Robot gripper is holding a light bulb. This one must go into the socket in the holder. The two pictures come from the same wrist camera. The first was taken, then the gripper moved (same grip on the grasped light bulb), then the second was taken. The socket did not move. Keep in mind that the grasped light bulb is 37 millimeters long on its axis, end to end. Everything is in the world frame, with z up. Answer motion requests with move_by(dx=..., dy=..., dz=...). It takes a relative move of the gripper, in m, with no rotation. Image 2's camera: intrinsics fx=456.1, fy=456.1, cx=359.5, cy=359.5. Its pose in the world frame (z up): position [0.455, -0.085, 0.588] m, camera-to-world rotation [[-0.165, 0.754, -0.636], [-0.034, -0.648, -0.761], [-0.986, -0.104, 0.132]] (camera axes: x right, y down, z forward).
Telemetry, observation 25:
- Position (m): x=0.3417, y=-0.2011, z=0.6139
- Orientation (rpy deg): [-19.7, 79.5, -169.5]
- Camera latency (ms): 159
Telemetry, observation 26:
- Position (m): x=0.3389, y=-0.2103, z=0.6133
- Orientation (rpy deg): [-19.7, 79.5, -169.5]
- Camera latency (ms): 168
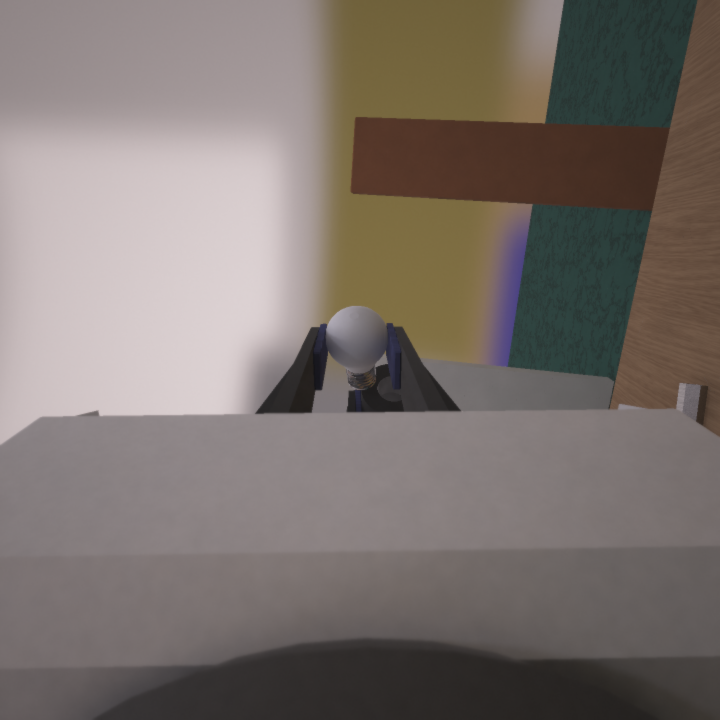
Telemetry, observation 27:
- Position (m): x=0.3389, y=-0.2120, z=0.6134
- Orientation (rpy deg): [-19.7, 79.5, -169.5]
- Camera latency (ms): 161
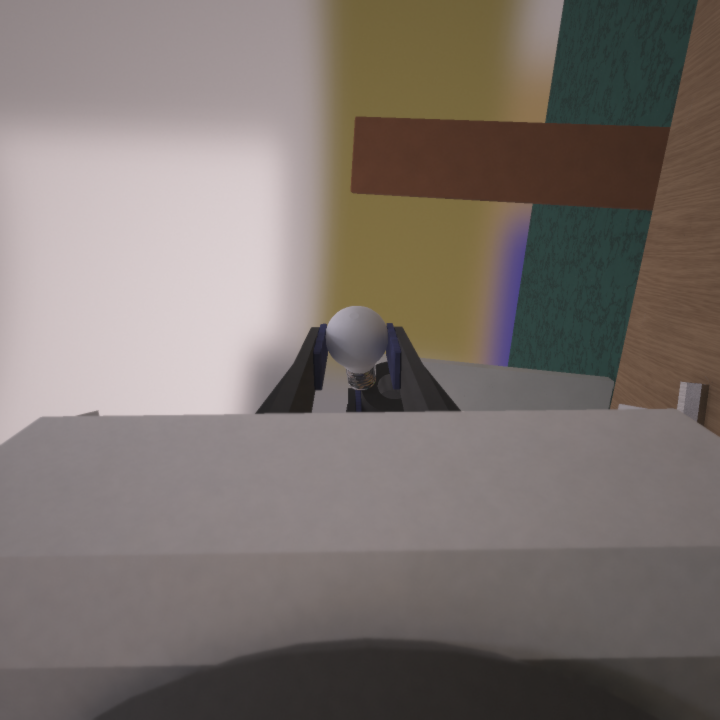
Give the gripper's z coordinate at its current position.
0.6134 m
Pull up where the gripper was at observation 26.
x=0.3389, y=-0.2103, z=0.6133
